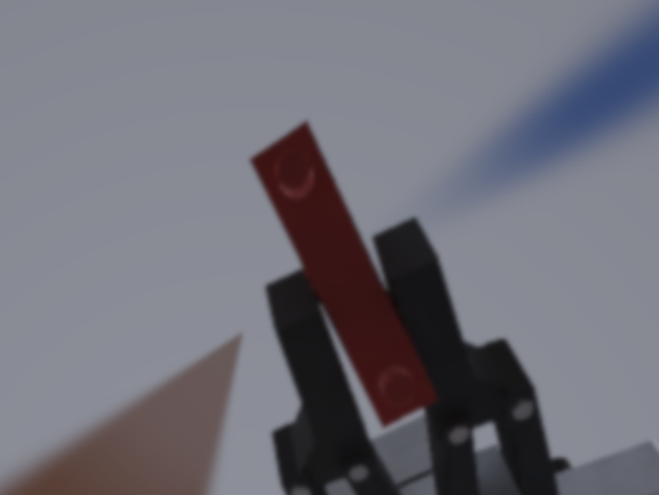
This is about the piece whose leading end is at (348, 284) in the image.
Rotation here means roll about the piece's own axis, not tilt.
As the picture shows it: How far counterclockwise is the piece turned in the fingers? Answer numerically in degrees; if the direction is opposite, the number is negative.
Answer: +7
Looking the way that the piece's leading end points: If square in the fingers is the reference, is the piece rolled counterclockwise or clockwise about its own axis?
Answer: clockwise
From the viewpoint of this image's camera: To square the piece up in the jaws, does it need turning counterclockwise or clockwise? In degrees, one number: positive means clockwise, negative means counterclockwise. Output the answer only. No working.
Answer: +7
